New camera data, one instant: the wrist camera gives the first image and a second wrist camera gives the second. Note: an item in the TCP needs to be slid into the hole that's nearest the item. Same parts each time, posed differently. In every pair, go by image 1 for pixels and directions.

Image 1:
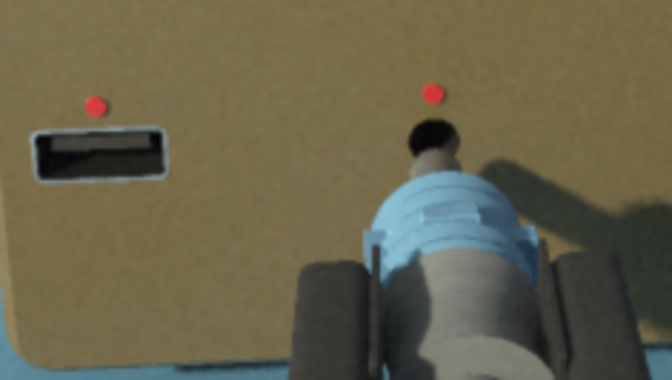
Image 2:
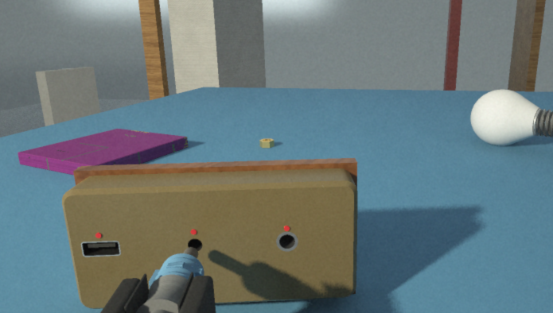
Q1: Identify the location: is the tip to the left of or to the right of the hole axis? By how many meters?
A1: 0.0000 m
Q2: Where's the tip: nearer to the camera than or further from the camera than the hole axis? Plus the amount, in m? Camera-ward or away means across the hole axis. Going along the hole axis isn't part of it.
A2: 0.0000 m
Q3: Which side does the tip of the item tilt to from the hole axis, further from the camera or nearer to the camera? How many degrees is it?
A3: 3 deg further

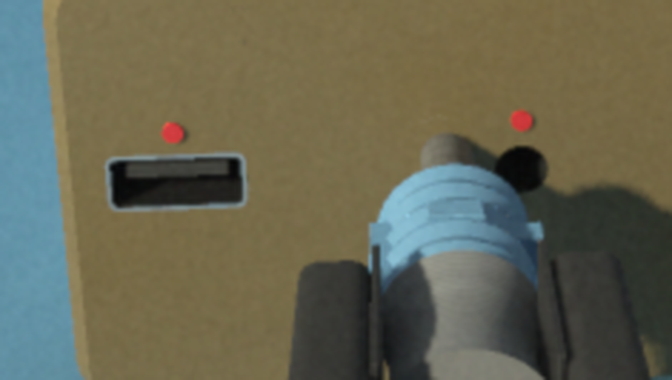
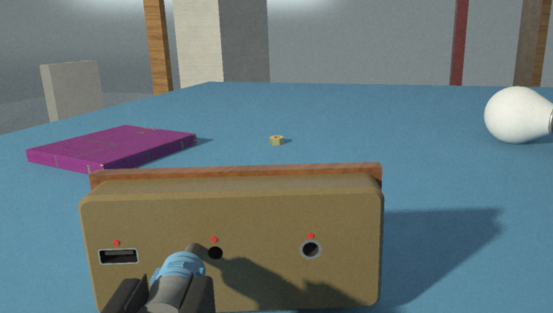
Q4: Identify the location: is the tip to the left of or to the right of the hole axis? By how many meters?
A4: 0.0070 m left
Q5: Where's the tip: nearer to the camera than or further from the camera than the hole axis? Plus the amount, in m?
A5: 0.0027 m nearer
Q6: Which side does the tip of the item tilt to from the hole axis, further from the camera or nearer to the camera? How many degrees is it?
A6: 0 deg
